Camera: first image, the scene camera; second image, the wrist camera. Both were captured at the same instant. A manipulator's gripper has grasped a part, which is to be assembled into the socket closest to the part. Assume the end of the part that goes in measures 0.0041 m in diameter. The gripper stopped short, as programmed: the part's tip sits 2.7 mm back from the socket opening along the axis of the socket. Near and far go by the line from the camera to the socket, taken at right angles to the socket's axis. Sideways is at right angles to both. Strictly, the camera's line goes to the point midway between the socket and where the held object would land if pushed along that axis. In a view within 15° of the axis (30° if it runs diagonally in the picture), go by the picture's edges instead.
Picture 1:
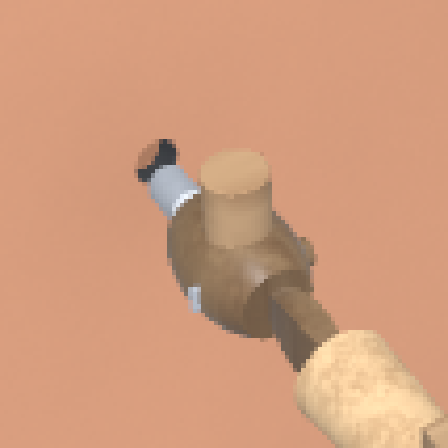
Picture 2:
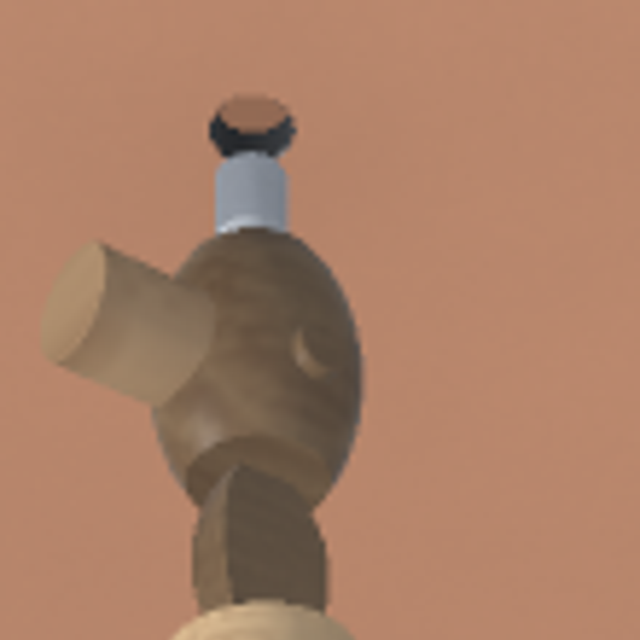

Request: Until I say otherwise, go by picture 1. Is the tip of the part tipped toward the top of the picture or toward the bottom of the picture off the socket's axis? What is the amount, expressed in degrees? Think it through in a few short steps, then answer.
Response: Tip at (165, 182)
30 mm back along its center line: (328, 360)
If it were straight, that would be at (351, 328)
The difference has a component of 39.9 px toward the bottom of the picture
At about 11.24 px/mm, that's 39.9 / 11.24 = 3.5 mm
Its rear end leans asin(3.5 / 30) = 7° that way, so its tip points toward the top of the picture
So: Up, 7°
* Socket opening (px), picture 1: (156, 161)
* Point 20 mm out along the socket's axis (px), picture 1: (277, 255)
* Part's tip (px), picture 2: (250, 178)
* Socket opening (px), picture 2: (252, 130)
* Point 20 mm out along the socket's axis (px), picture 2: (254, 382)
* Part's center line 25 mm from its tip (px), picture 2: (259, 544)
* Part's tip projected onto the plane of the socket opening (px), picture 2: (250, 145)
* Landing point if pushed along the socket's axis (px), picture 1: (149, 169)
